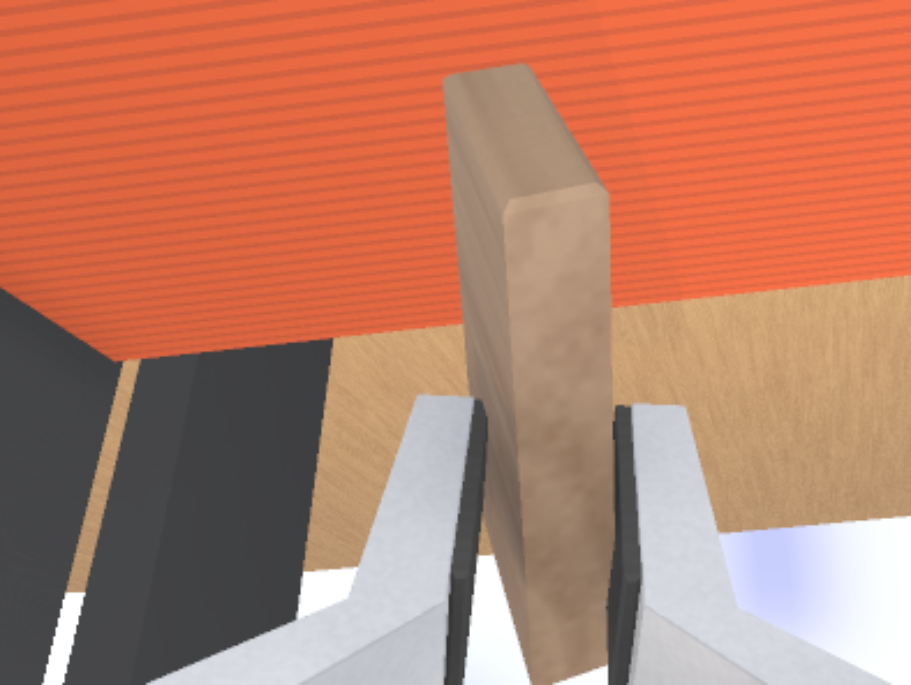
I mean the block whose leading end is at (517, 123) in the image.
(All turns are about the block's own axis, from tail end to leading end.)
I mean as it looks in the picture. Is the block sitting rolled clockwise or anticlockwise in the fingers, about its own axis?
Anticlockwise
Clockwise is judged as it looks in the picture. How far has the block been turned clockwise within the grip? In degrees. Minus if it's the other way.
-17
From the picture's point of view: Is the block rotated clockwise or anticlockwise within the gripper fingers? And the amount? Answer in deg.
Anticlockwise, 17°
